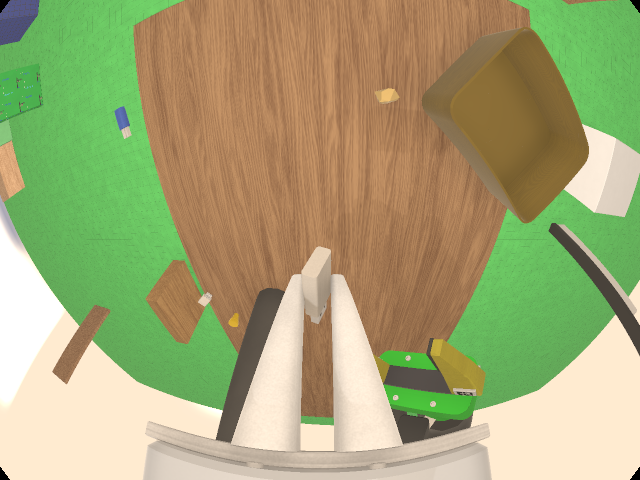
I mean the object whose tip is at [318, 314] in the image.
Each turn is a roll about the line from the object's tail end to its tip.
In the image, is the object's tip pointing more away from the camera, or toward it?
away
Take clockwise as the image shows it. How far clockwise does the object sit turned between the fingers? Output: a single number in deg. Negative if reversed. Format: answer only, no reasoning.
23
